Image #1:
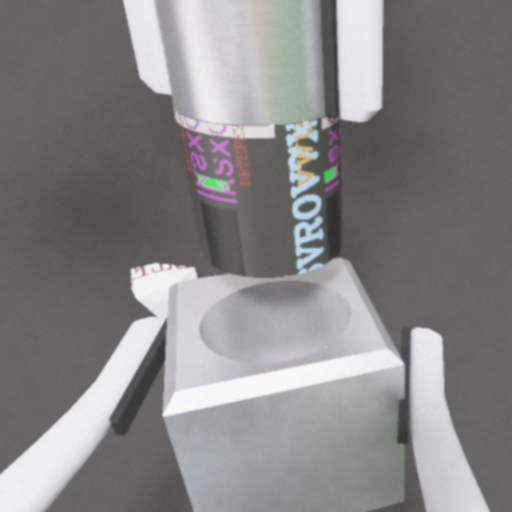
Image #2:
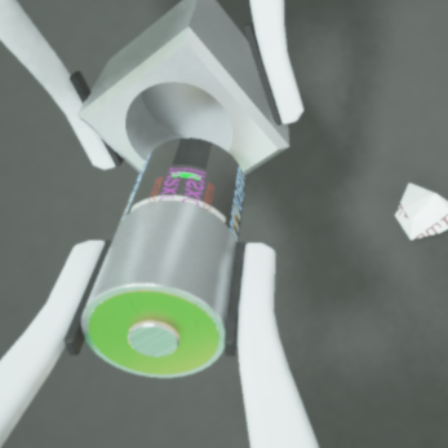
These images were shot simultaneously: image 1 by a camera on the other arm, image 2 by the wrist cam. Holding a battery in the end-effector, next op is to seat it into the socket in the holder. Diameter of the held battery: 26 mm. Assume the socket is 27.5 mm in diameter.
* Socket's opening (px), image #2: (179, 131)

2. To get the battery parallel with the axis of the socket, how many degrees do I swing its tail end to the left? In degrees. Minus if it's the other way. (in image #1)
1.7

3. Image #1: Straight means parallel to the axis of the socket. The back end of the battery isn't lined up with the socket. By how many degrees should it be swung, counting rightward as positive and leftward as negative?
-1.7°
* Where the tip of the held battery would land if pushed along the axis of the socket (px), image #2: (198, 160)
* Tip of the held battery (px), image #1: (274, 244)
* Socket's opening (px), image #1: (277, 317)
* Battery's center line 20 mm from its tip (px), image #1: (263, 140)

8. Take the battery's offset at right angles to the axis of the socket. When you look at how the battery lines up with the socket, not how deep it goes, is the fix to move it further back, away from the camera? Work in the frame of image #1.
No
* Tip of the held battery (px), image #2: (194, 181)
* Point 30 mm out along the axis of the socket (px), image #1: (253, 157)
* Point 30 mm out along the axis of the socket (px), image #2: (161, 200)
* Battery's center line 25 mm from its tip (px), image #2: (177, 245)

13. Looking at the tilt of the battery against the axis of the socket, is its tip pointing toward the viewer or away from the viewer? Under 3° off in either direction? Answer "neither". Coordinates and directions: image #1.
neither
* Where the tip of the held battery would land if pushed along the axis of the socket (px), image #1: (280, 290)

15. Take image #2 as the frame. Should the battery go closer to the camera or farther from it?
Closer
